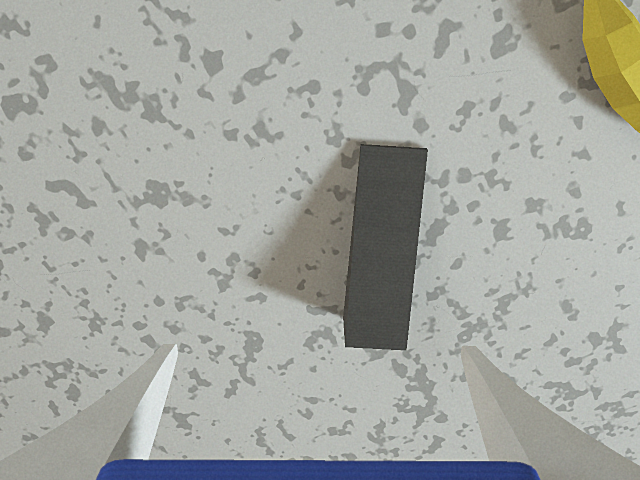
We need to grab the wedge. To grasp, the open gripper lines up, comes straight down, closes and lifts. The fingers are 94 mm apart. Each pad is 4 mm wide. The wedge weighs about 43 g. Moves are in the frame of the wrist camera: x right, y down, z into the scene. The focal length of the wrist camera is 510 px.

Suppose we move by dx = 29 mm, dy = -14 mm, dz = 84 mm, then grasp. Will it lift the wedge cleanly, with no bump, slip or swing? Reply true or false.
false

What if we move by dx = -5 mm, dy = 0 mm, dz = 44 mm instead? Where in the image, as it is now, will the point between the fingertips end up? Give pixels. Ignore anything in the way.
(307, 326)

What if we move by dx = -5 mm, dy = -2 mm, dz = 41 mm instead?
(306, 323)

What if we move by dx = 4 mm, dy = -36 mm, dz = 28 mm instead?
(330, 241)

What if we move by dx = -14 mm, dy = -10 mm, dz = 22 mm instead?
(282, 310)

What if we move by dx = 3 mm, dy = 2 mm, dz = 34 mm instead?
(326, 336)

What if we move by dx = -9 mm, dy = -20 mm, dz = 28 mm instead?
(296, 282)

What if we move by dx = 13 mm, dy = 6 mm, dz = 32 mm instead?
(353, 346)
